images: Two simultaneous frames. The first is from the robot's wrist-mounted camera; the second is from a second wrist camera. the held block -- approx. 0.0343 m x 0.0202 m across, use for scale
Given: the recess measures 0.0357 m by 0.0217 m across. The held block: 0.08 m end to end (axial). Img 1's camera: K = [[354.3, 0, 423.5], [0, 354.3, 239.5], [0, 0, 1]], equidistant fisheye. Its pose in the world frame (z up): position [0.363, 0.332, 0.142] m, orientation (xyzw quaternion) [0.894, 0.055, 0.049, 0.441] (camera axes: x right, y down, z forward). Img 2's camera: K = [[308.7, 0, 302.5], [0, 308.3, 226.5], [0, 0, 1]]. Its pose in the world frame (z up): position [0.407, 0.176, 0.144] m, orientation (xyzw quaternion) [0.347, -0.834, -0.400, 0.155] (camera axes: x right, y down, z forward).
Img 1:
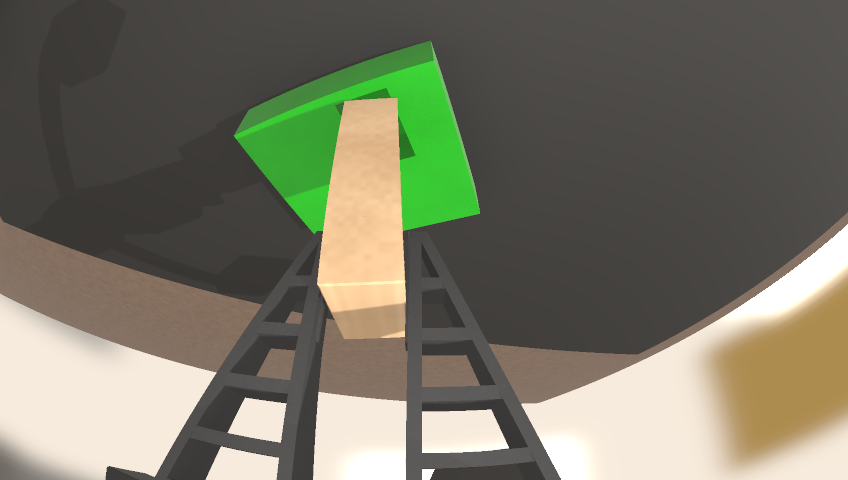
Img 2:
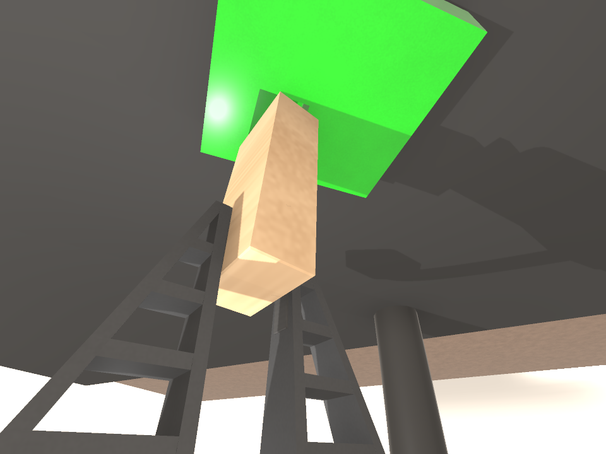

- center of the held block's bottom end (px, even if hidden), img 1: [374, 134]
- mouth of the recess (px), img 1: [377, 131]
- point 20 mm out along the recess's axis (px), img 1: [374, 162]
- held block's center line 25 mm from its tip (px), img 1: [372, 174]
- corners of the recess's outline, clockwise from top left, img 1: [334, 105], [386, 87], [415, 155], [370, 168]
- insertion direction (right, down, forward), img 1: [-0.04, -0.79, 0.61]
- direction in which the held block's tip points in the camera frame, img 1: [-0.07, -0.80, 0.60]
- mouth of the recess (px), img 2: [273, 132]
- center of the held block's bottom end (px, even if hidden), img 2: [277, 133]
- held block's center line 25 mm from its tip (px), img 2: [271, 167]
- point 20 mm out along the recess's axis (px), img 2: [270, 160]
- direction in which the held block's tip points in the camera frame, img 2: [0.04, -0.76, 0.65]
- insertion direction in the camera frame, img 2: [0.02, -0.77, 0.63]
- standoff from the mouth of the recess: 0.6 mm
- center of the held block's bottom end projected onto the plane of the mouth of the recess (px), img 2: [277, 132]
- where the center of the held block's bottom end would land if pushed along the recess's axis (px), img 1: [374, 133]
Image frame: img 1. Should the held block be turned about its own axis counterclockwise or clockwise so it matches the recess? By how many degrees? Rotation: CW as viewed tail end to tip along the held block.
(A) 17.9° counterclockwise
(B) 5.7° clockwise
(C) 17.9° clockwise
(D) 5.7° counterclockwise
A
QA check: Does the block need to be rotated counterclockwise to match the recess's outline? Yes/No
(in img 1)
Yes
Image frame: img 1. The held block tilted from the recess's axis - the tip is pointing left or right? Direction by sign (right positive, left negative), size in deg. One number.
-2.0
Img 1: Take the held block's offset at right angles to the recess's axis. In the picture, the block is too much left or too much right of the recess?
Too much left
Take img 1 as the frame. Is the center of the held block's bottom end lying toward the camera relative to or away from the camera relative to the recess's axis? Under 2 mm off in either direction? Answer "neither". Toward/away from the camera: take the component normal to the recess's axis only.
neither
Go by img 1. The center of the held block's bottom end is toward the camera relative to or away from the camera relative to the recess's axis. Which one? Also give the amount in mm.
1.2 mm away
